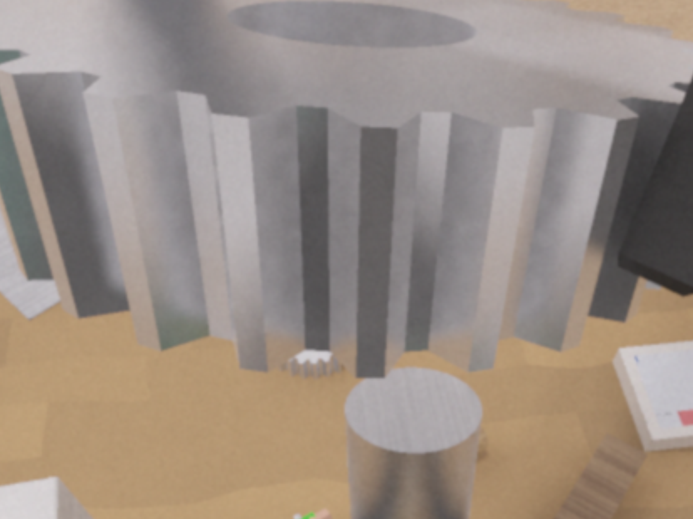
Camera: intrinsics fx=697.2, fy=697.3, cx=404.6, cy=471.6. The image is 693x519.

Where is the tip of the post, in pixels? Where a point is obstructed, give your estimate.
(413, 407)

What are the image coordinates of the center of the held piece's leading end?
(351, 205)

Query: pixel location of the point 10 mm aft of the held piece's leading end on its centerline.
(353, 50)

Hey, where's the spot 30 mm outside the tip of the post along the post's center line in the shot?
(425, 54)

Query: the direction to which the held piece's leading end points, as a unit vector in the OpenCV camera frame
[-0.06, 0.75, 0.66]

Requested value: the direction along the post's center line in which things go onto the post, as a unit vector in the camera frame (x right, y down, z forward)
[-0.02, 0.73, 0.69]

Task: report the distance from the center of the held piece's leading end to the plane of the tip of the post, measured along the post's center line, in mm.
20.6

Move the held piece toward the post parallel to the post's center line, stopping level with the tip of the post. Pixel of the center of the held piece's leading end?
(359, 421)

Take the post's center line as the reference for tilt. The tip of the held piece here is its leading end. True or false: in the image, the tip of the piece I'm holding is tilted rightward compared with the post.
False

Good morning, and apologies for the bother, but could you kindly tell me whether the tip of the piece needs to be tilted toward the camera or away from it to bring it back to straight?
Away

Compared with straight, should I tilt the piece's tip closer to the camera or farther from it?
Farther from the camera.

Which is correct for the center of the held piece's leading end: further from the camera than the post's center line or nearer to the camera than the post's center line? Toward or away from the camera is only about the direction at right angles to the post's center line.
nearer

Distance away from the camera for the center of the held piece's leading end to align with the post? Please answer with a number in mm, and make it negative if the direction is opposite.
2.3

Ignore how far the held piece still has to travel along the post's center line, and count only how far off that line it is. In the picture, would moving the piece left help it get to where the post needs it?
No

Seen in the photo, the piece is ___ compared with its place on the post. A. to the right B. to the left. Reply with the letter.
B
